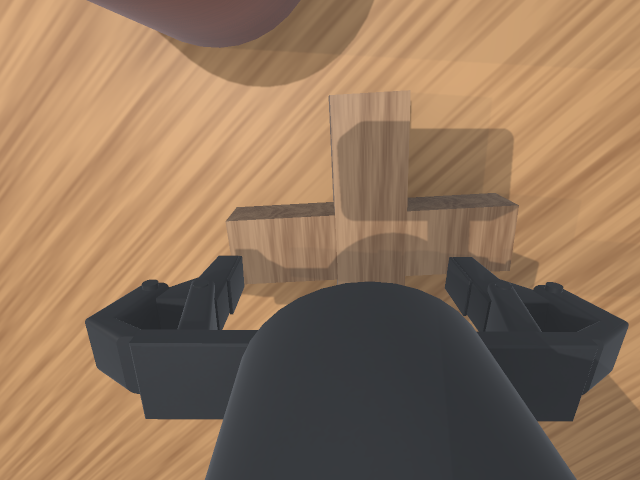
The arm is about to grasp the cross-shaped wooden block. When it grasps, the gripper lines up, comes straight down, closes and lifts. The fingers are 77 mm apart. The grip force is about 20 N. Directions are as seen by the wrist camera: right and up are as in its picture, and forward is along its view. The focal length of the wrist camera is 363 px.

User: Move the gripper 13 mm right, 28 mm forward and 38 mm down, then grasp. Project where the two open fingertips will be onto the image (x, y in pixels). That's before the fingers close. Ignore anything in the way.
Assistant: (284, 348) and (453, 349)

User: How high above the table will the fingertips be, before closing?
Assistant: 22 mm

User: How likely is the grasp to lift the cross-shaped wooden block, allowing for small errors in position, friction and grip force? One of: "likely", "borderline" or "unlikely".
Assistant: borderline
